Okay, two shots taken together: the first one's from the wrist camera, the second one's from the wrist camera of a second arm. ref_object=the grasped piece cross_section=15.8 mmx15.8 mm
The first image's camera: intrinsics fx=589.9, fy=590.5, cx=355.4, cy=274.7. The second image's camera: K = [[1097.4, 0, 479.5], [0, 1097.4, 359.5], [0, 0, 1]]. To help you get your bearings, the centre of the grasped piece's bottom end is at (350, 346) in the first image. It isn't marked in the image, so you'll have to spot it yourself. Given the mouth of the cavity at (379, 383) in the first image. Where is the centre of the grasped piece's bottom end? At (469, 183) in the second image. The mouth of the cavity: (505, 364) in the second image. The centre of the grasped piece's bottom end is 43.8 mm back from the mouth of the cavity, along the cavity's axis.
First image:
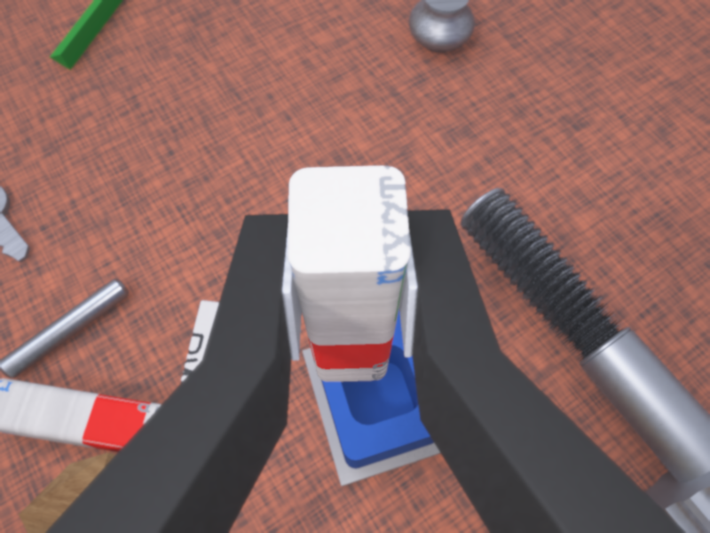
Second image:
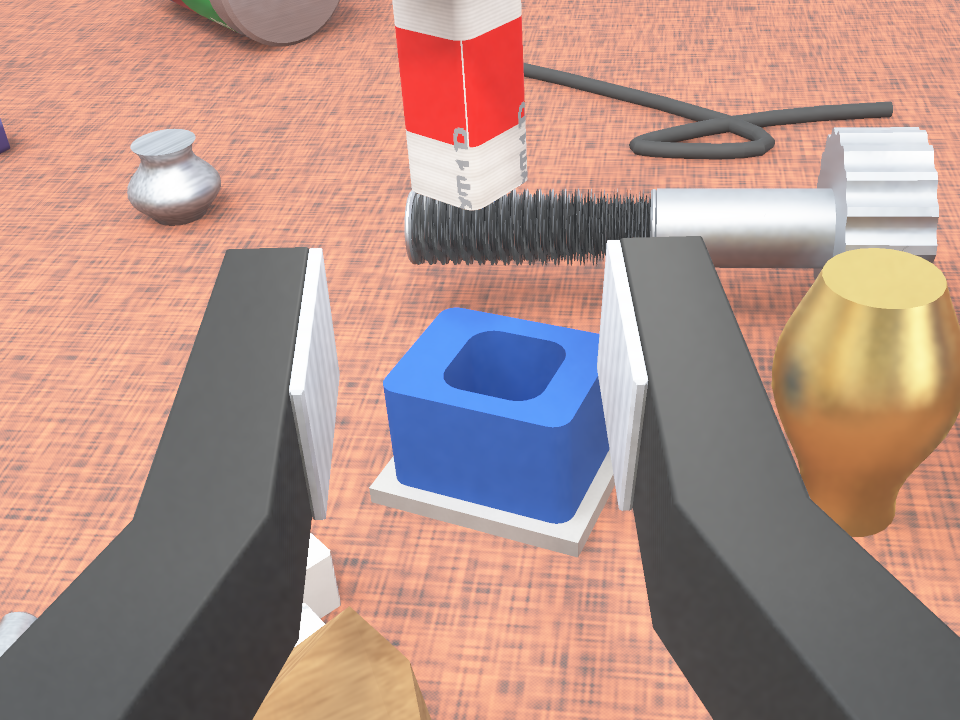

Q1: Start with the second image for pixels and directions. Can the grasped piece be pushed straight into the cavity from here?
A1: Not yet. Twist the grasped piece 16° counterclockwise, as seen from its top. Shift the grasped piece 4 mm right and 7 mm farther from the camera. Then slide it straight in.
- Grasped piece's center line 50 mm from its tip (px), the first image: (348, 253)
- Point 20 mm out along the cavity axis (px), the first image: (381, 366)
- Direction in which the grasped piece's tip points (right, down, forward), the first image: [0.00, 0.39, 0.92]
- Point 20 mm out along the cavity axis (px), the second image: (499, 279)
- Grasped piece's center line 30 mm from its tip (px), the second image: (457, 11)
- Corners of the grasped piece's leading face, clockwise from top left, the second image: (405, 189), (464, 156), (533, 177), (475, 213)
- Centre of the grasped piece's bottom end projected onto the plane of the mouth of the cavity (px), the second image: (485, 386)
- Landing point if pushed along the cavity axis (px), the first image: (352, 389)

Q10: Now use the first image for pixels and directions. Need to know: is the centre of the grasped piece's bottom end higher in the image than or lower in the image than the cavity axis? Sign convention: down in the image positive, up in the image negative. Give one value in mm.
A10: 2

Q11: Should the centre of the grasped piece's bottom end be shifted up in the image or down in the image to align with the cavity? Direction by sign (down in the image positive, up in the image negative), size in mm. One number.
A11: -2
